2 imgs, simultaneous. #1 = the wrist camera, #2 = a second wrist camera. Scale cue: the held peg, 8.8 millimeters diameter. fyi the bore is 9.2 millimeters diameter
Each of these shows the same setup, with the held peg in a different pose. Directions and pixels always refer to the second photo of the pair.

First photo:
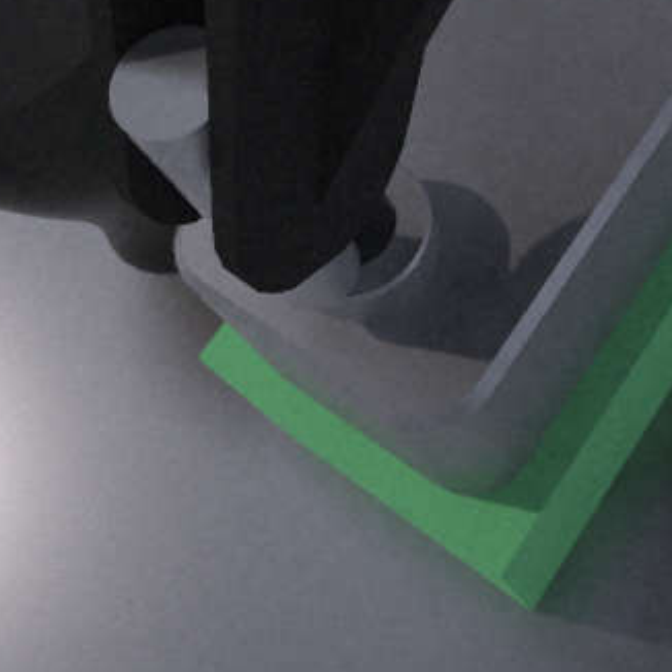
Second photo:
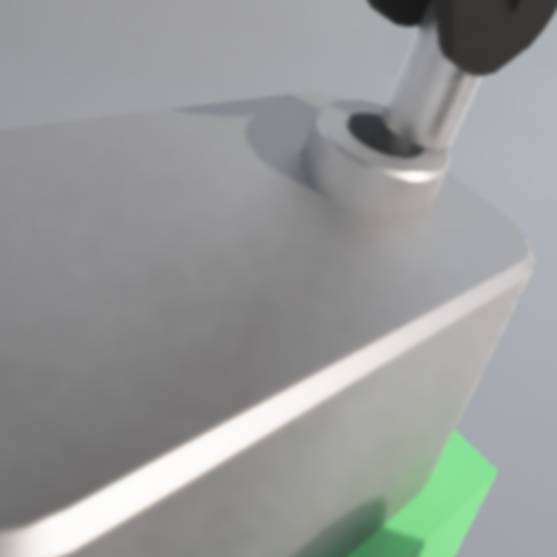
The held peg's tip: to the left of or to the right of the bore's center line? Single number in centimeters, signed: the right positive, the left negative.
0.29
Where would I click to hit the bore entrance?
(385, 134)
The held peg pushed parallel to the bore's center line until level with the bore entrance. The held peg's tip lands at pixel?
(416, 129)
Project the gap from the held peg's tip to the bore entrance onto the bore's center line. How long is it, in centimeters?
0.02 cm

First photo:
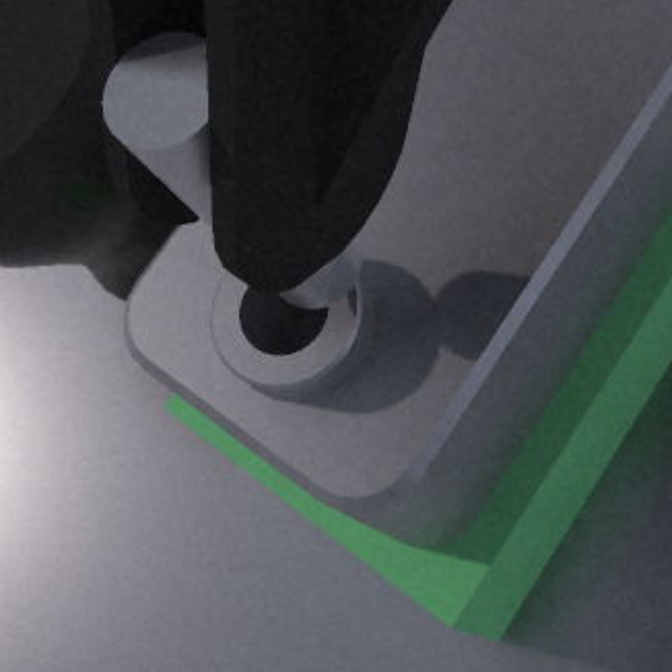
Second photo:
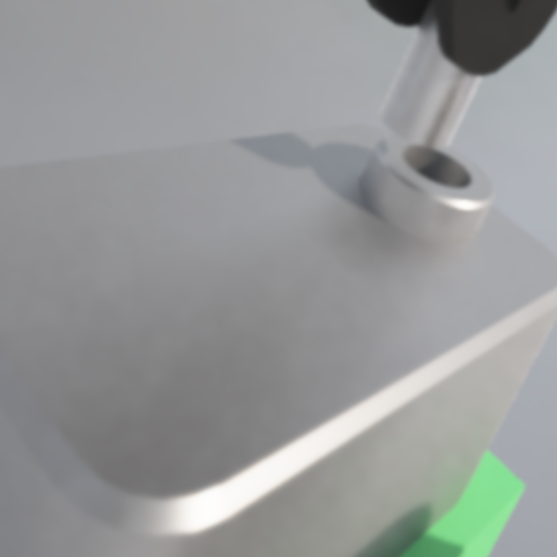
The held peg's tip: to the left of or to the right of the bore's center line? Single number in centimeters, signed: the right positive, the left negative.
-0.43
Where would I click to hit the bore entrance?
(437, 166)
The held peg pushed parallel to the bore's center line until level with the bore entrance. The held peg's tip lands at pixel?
(399, 160)
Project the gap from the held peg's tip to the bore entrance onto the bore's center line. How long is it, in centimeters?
0.45 cm

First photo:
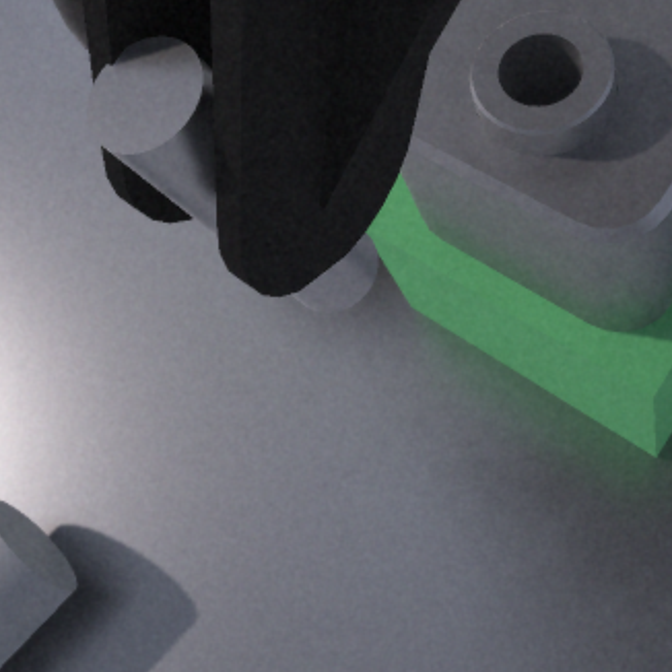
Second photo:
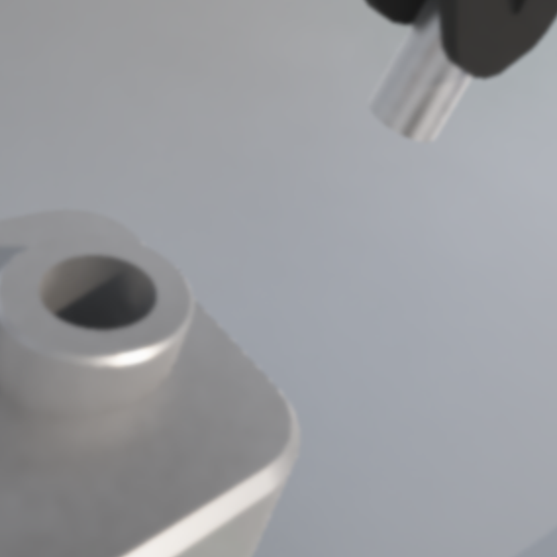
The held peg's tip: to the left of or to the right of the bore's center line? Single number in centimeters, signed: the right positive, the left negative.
2.04
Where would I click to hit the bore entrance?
(100, 290)
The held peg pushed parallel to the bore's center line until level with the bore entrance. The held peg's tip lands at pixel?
(360, 213)
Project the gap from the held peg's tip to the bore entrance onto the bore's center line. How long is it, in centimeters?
1.31 cm

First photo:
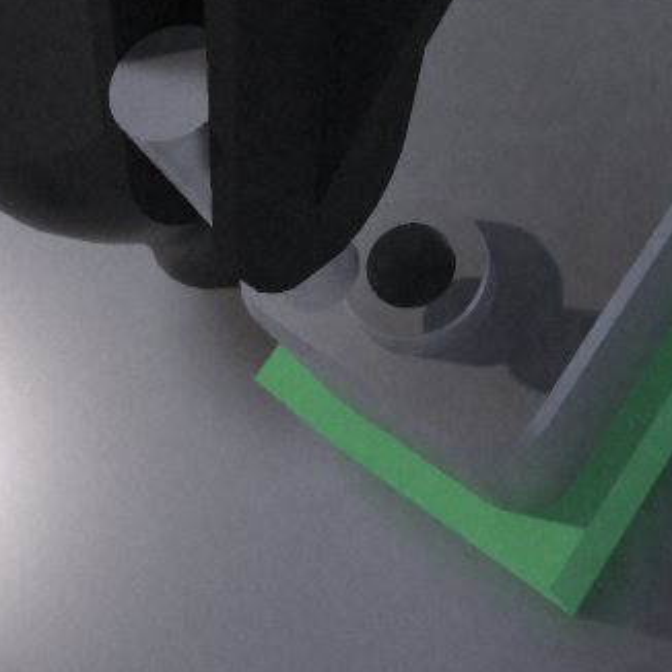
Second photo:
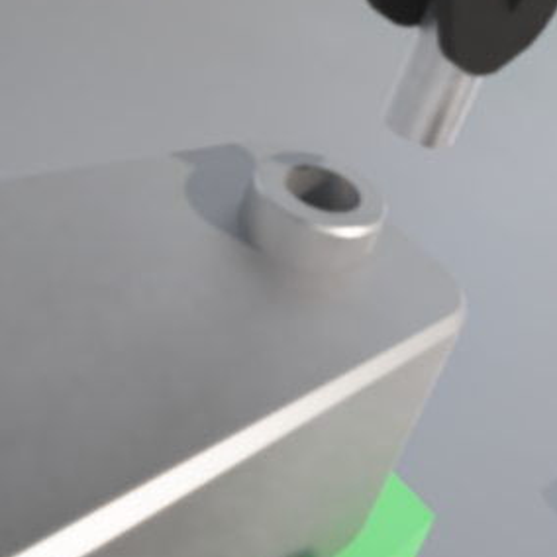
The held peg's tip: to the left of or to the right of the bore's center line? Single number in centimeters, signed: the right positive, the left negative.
0.70
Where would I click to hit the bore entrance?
(322, 188)
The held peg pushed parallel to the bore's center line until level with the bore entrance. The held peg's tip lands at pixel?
(385, 197)
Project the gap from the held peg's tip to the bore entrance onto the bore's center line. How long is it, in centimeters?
0.96 cm
